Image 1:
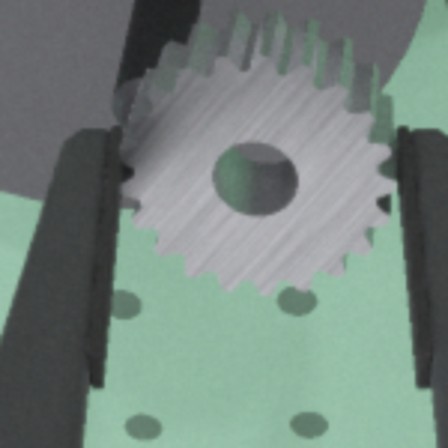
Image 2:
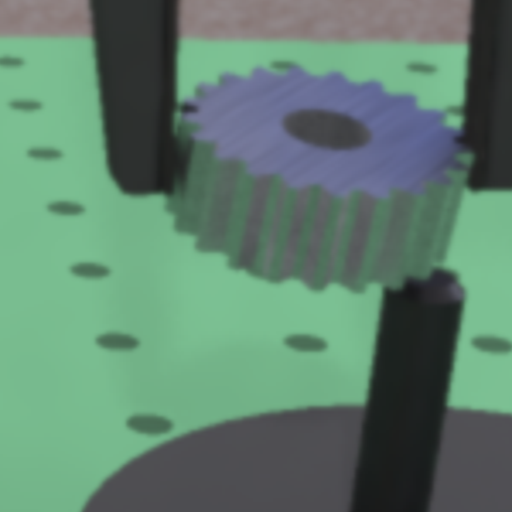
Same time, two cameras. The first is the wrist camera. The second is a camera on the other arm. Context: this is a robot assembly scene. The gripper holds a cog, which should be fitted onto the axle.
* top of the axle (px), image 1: x=146, y=113
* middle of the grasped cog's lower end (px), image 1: x=265, y=127
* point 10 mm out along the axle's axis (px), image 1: x=135, y=173
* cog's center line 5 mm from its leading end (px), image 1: x=260, y=153
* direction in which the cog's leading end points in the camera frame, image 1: [0.11, -0.37, 0.92]
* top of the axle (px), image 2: x=426, y=276
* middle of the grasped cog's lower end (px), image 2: x=306, y=221
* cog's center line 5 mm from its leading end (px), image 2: x=316, y=175
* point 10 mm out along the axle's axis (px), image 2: x=442, y=181
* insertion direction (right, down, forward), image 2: [-0.03, 0.88, 0.48]
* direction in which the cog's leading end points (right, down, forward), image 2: [-0.09, 0.80, 0.59]
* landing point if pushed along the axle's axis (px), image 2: x=297, y=286
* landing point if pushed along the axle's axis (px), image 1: x=269, y=88
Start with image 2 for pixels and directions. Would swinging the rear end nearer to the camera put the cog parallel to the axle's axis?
no
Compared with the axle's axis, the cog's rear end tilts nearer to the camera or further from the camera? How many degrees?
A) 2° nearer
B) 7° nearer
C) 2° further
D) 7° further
B
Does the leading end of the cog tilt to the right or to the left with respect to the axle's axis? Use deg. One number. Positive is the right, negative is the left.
-5
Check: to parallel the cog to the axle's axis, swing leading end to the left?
no
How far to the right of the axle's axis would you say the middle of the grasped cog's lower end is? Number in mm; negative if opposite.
-12
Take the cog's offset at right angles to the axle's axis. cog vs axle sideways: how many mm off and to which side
12 mm, left
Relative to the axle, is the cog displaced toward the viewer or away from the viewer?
Toward the viewer
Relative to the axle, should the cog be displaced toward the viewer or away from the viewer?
Away from the viewer
